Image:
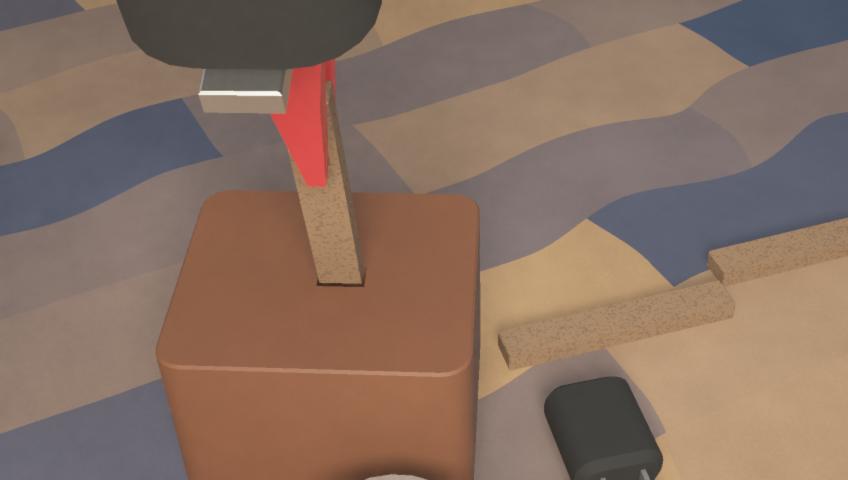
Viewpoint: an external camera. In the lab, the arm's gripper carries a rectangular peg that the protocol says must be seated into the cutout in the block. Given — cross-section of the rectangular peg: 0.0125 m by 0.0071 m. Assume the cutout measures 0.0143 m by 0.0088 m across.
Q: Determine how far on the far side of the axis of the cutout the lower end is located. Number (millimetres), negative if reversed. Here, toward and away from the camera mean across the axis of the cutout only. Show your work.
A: Lower end at (341, 273), cutout at (341, 276)
Gap along the axis ≈ 1.0 mm
Pushed straight in, it lands at (342, 276)
Its miss has a component of 0.2 px to the far side
Scale that way ≈ 2.28 px/mm
Offset = 0.2 / 2.28 = 0.1 mm
So: +0.1
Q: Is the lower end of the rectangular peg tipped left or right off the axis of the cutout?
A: right
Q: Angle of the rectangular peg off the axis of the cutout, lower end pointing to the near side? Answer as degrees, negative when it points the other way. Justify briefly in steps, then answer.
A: If it were straight, the rectangular peg would be seen about 47° from end-on
It's seen about 32° from end-on
Its back end leans 47 - 32 = 15° to the near side, so its lower end points to the far side
So: -15
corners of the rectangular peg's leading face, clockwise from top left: (323, 264), (362, 265), (360, 283), (321, 282)
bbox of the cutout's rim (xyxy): [316, 265, 367, 287]
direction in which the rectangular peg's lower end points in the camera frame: [0.05, 0.55, 0.84]
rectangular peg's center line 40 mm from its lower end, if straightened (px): (330, 167)
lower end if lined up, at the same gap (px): (341, 274)
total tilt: 16°
